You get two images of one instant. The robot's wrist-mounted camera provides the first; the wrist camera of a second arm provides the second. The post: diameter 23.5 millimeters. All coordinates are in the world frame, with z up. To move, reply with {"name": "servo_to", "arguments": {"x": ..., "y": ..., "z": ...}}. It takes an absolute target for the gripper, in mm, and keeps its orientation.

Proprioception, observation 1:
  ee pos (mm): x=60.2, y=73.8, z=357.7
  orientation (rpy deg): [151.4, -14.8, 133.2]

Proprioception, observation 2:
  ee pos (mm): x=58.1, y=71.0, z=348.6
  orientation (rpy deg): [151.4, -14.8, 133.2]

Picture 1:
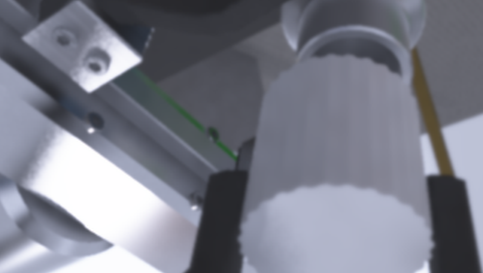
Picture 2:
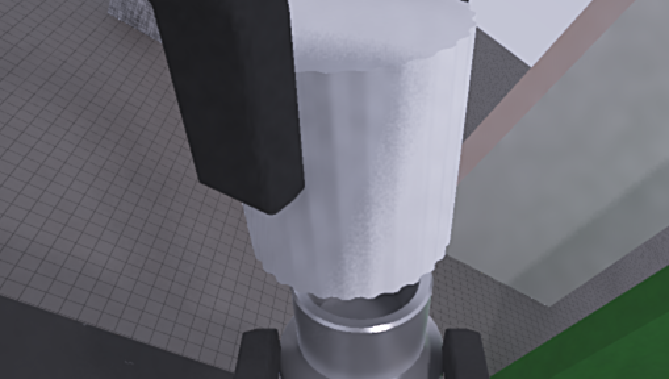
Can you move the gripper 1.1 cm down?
{"name": "servo_to", "arguments": {"x": 58.1, "y": 71.0, "z": 337.6}}

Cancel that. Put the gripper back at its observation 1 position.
{"name": "servo_to", "arguments": {"x": 60.2, "y": 73.8, "z": 357.7}}
